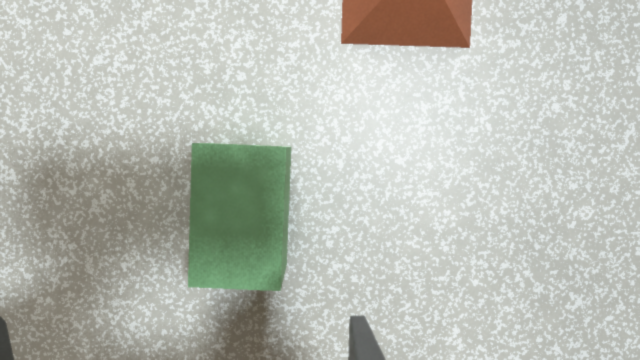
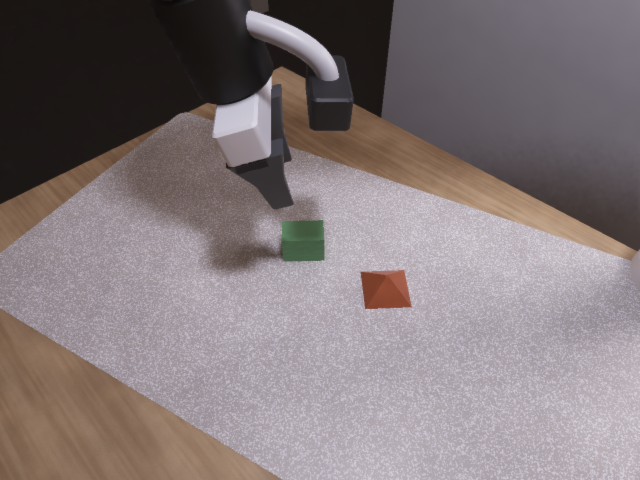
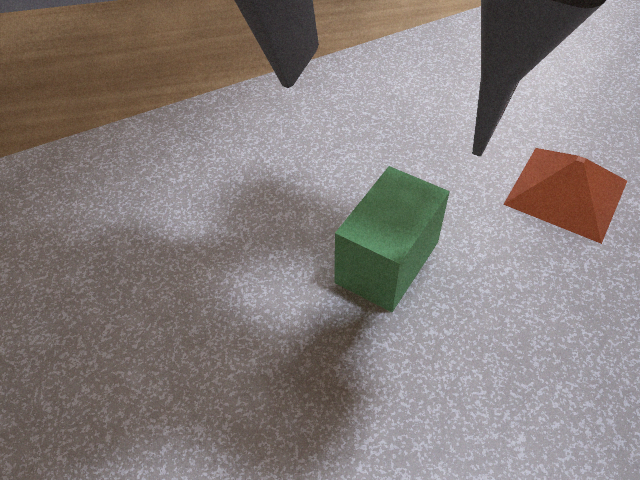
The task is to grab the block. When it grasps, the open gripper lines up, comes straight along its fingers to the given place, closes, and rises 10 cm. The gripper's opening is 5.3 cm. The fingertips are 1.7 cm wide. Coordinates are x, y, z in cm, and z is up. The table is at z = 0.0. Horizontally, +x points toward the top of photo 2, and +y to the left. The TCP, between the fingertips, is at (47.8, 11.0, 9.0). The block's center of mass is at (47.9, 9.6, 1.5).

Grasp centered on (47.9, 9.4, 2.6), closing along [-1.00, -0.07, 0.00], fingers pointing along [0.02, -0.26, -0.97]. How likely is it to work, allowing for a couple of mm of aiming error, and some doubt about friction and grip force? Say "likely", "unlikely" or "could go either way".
likely
